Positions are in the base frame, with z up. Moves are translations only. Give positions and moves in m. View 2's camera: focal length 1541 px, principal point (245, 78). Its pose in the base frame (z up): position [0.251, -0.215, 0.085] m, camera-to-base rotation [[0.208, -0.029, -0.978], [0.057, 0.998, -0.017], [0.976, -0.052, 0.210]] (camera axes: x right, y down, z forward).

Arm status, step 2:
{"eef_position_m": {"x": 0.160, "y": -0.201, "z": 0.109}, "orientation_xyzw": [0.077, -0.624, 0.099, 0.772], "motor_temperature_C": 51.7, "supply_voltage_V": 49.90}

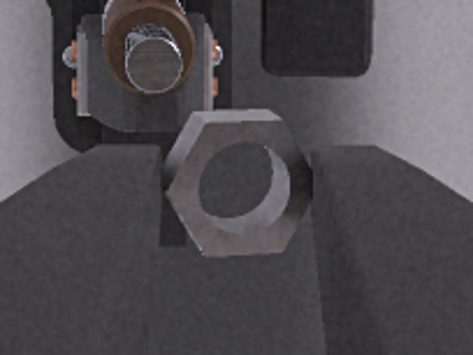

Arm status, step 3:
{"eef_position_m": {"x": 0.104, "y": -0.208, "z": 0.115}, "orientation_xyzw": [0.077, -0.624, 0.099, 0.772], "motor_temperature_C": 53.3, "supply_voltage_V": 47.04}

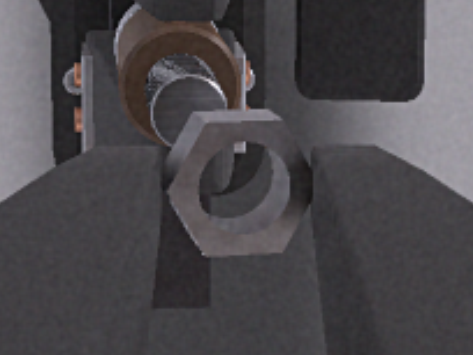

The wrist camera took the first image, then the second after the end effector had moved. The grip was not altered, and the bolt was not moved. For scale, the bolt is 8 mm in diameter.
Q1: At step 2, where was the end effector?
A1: {"x": 0.160, "y": -0.201, "z": 0.109}
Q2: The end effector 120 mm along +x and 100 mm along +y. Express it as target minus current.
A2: {"x": 0.120, "y": 0.100, "z": 0.000}
